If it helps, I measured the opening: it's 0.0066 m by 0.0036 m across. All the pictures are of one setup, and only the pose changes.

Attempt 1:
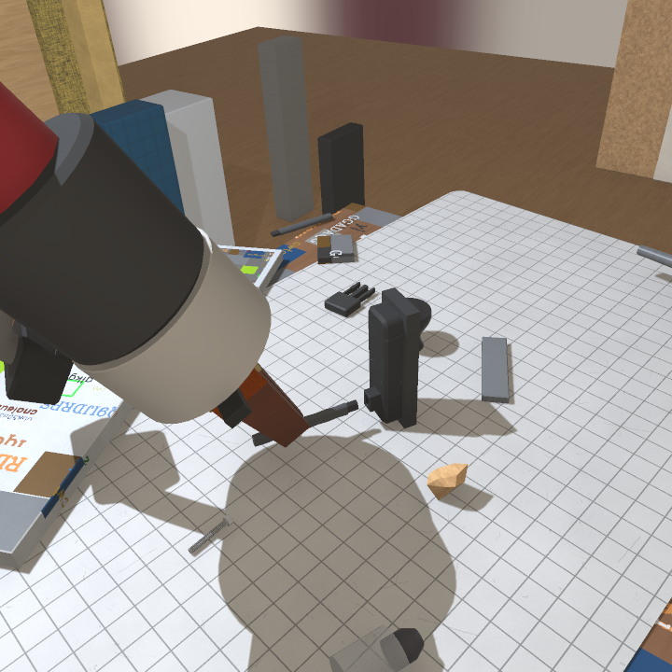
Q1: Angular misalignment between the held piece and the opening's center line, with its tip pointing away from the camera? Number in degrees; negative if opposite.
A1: 0
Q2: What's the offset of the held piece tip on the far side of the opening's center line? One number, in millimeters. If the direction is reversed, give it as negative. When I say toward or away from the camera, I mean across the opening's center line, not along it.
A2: 0.1
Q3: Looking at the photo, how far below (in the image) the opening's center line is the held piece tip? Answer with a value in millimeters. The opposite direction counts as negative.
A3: 0.1
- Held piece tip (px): [357, 404]
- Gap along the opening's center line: 6.0 mm

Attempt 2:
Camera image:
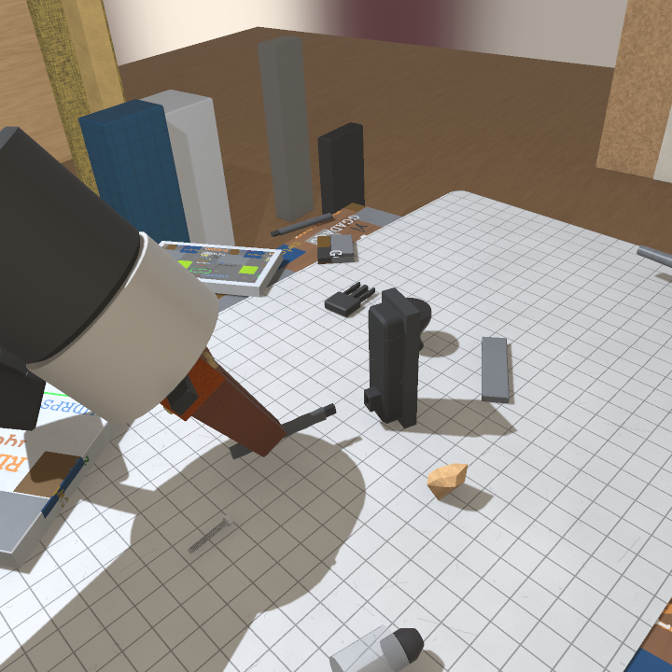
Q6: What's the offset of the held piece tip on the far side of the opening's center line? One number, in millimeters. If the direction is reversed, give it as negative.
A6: -1.7
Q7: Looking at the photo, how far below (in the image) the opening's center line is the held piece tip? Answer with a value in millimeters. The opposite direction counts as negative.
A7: -2.0
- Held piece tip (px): [334, 408]
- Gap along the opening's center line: 19.1 mm
